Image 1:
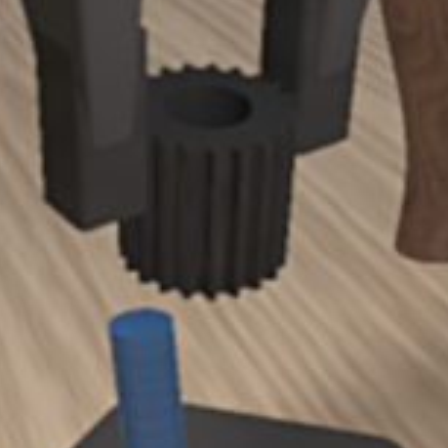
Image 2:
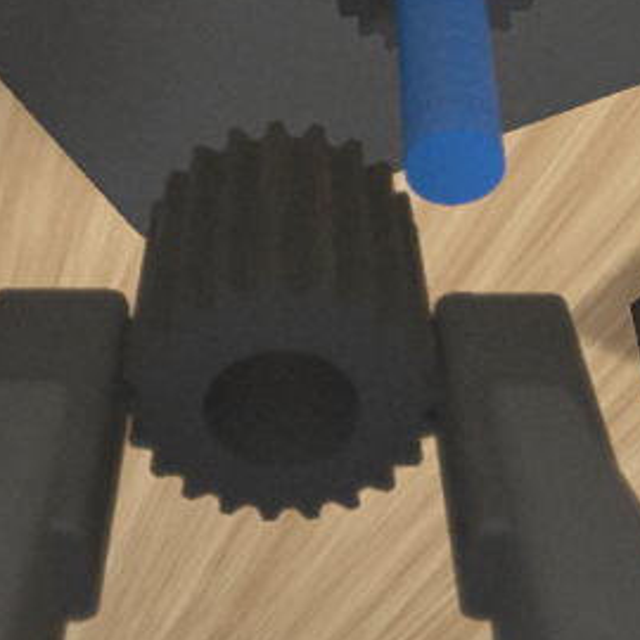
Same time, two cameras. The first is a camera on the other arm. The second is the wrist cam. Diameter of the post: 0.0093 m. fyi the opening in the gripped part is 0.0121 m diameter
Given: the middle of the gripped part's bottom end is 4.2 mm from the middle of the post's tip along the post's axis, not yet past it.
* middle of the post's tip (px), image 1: [140, 322]
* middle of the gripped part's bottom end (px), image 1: [203, 250]
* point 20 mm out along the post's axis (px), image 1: [124, 185]
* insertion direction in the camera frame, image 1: [0.04, 0.85, 0.52]
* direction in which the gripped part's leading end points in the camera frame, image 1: [-0.08, 0.74, 0.67]
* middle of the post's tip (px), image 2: [454, 168]
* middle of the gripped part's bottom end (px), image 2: [283, 242]
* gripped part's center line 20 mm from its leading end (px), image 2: [282, 383]
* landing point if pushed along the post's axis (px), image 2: [284, 210]
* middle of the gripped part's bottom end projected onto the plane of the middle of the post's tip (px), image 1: [205, 277]
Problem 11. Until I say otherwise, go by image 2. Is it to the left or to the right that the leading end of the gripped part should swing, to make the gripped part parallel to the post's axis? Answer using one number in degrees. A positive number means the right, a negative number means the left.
+2.5
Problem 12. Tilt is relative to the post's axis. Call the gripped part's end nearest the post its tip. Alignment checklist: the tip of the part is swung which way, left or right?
left
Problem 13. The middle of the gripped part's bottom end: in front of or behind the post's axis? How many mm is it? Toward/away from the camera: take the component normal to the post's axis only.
behind, 4.6 mm
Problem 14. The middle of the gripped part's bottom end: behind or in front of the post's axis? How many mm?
behind, 4.6 mm
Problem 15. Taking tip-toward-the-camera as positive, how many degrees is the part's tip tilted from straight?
-12.5 degrees
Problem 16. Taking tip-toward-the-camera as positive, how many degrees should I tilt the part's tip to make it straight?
12.5 degrees
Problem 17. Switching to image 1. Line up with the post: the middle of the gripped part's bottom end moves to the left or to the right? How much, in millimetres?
left, 9.9 mm
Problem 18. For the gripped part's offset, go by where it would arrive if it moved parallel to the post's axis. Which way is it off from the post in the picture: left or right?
Right
